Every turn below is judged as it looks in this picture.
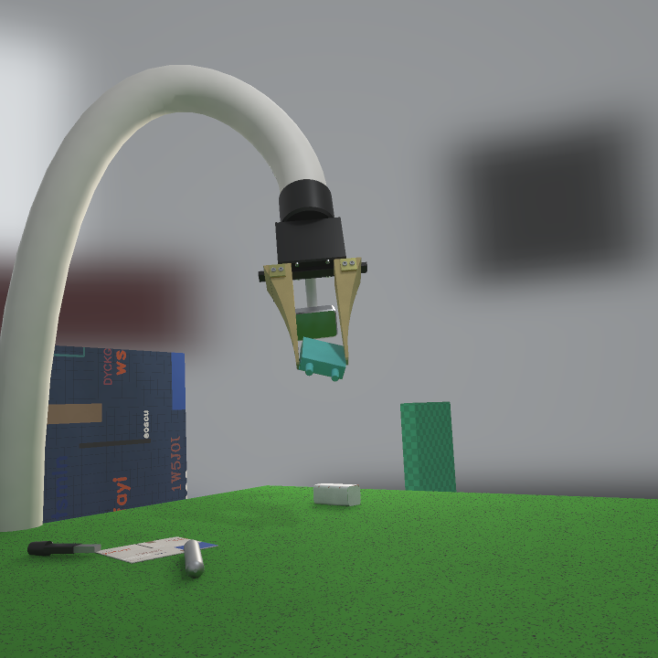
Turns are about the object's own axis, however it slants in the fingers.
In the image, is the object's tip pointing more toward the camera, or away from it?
toward
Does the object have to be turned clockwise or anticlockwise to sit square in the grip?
anticlockwise
